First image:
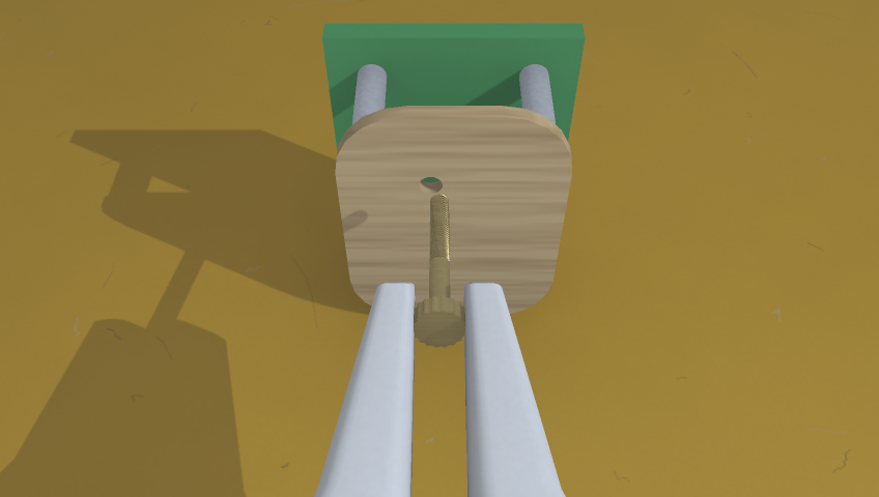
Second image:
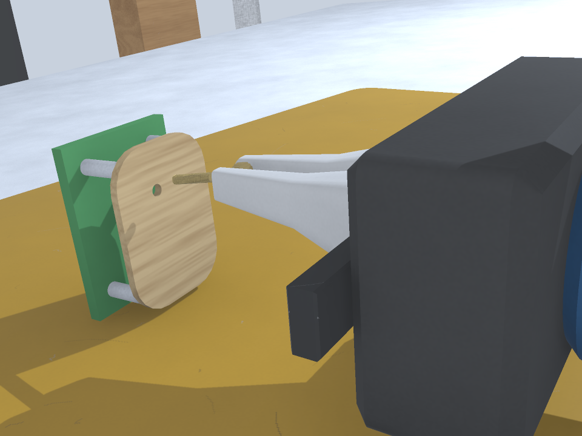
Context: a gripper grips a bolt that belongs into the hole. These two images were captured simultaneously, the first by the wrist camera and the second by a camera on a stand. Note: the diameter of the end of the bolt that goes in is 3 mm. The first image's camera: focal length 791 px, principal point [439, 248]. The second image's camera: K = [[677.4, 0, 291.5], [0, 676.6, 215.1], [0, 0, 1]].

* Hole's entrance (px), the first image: [430, 185]
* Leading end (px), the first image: [439, 200]
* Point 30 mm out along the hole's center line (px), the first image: [429, 336]
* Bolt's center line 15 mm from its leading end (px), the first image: [439, 266]
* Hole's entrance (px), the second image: [157, 190]
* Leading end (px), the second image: [175, 179]
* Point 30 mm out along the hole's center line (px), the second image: [235, 200]
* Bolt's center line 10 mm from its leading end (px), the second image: [200, 178]
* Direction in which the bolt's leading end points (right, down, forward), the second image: [-0.82, 0.02, 0.58]
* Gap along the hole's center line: 6.9 mm
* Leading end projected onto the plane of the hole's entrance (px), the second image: [158, 177]
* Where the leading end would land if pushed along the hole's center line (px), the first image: [439, 170]
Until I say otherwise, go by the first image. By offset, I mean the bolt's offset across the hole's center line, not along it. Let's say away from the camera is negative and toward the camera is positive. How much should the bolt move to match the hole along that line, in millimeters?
-3.5 mm
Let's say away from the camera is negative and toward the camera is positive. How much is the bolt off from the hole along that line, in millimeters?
+3.5 mm
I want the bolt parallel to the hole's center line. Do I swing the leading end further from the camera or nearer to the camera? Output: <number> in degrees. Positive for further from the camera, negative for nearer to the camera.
-8
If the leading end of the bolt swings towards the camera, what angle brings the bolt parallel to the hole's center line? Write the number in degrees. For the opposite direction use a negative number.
+8
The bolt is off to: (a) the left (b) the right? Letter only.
b
